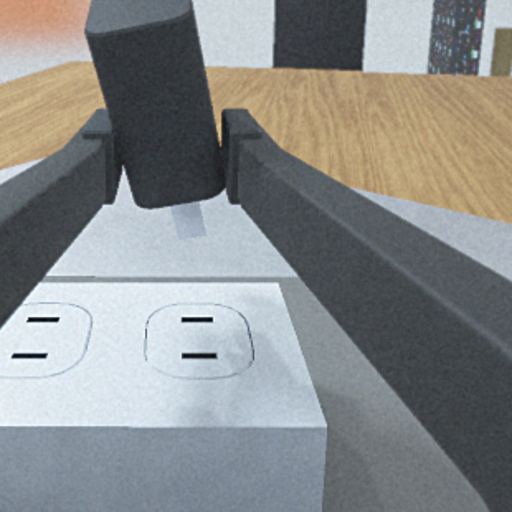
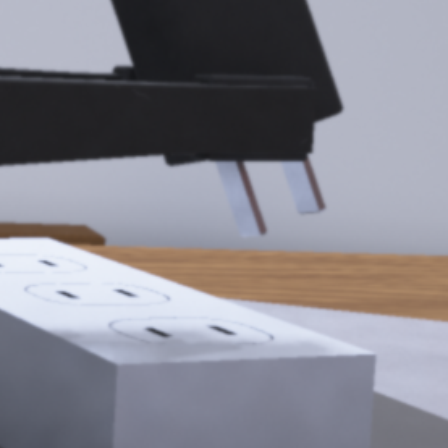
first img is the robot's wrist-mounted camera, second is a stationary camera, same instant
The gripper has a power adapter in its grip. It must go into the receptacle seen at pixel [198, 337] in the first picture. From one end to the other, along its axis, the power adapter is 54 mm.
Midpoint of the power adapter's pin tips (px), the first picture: [191, 218]
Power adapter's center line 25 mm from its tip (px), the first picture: [169, 126]
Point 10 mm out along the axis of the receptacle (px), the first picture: [198, 292]
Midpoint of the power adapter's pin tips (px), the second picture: [283, 224]
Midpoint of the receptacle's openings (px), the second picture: [190, 331]
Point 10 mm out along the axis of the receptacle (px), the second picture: [193, 274]
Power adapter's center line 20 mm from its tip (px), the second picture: [247, 116]
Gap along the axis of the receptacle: 18 mm
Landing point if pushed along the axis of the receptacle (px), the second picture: [277, 326]
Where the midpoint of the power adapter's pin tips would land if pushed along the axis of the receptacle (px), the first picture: [190, 292]

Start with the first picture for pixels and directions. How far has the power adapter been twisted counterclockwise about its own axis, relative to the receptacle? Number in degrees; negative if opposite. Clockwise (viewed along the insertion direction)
+0.1

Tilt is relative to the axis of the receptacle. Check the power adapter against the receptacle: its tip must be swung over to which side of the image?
Left

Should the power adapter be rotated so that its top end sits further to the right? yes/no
yes

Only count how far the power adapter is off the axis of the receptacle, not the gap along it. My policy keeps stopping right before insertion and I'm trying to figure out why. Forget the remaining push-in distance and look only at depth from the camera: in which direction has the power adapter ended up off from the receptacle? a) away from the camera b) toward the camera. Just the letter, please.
a

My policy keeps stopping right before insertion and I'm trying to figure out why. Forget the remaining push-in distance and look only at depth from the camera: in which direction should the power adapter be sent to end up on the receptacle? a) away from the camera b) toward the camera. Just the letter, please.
b

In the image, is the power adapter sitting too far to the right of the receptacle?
No

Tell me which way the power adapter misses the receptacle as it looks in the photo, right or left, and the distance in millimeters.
Left, 2 millimeters

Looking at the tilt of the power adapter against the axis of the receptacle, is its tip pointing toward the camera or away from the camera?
Away

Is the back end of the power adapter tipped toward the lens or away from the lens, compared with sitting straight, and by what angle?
Toward the lens, 18.6°
